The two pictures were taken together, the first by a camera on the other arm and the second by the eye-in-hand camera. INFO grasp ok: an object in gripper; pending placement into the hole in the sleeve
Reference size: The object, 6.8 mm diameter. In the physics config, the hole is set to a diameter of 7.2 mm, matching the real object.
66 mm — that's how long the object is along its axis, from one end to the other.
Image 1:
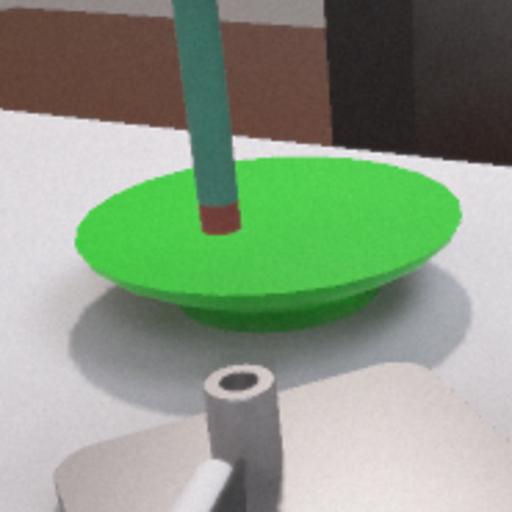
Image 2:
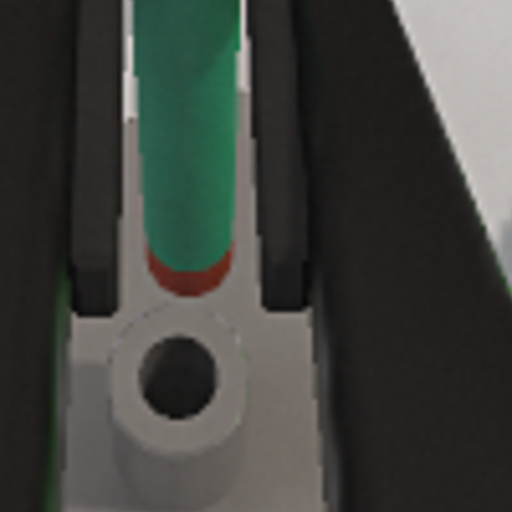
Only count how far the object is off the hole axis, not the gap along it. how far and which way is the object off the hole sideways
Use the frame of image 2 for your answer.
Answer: 1.2 mm right

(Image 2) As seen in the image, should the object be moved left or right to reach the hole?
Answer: Left
